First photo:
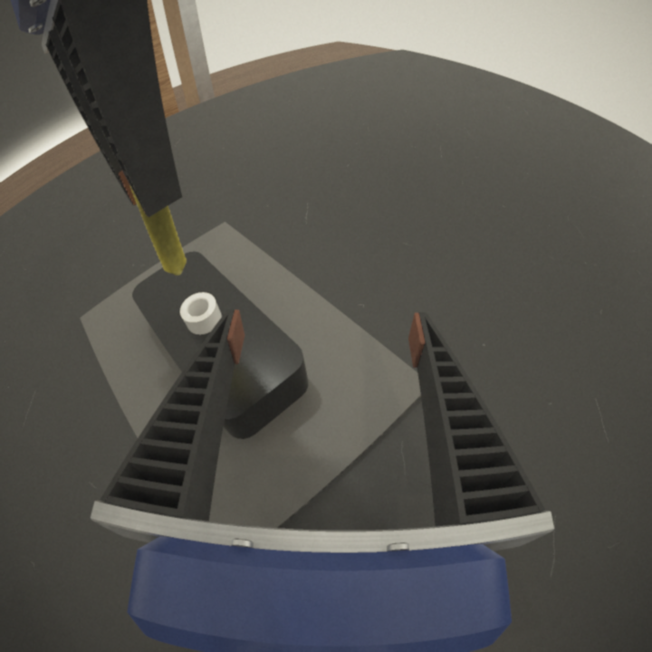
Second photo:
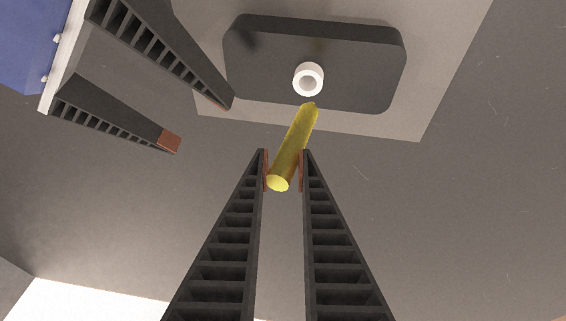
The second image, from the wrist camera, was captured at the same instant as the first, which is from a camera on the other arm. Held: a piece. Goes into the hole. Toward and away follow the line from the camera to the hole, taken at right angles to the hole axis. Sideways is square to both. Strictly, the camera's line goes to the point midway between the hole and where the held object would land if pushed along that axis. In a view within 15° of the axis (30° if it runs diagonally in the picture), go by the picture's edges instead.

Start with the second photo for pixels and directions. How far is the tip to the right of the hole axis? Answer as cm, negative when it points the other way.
0.47

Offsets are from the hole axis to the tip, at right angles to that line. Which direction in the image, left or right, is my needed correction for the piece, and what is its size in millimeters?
Left, 4.7 mm

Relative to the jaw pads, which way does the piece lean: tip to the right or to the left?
right

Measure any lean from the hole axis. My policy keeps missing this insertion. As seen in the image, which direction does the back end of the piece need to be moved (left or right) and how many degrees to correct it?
Right, 10 degrees

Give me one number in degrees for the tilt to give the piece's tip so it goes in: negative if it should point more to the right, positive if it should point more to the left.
+10°

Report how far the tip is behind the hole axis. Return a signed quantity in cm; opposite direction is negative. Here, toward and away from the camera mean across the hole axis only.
-0.07

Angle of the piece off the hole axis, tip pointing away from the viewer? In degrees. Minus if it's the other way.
-1
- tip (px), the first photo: (177, 272)
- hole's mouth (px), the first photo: (197, 306)
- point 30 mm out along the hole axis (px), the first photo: (177, 263)
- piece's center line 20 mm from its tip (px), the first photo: (166, 242)
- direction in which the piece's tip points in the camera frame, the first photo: [-0.07, 0.50, 0.86]
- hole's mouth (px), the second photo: (307, 83)
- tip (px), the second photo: (312, 104)
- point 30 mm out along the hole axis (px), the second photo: (302, 113)
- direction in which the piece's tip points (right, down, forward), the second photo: [0.32, -0.70, 0.64]
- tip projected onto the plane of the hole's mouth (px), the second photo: (315, 83)
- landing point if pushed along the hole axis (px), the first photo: (192, 302)

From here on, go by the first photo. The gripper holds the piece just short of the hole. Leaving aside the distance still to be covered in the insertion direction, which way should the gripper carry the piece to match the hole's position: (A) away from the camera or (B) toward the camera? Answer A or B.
B

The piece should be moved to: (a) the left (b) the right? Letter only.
b

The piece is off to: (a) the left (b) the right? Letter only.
a
